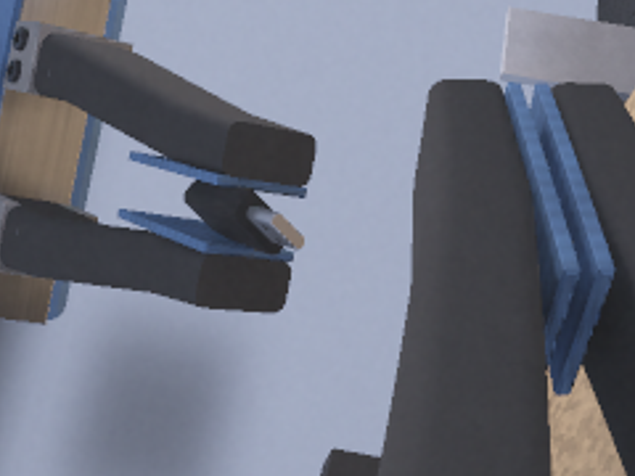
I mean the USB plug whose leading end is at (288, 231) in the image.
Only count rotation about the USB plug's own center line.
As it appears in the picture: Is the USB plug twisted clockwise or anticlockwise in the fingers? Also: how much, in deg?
31° clockwise
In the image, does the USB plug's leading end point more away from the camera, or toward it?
Toward
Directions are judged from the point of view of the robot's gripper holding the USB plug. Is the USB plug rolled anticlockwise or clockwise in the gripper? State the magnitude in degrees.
31° anticlockwise
